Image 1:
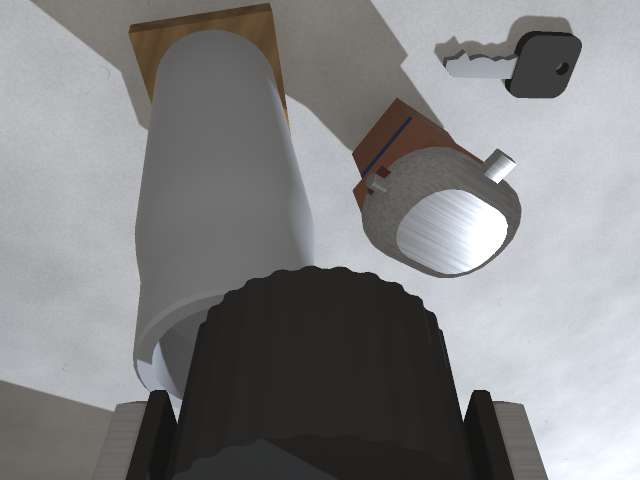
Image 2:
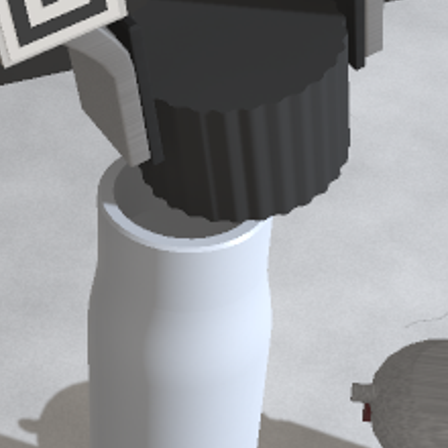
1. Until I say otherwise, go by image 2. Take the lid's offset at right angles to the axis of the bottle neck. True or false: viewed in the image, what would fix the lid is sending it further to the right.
False
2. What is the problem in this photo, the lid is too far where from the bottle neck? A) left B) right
B
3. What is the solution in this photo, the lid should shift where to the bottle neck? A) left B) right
A
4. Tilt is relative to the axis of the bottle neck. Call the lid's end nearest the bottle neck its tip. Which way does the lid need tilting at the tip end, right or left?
Left
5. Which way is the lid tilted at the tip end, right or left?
Right
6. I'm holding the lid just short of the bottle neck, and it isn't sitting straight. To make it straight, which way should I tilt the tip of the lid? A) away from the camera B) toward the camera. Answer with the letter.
B
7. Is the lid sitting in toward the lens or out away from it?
out
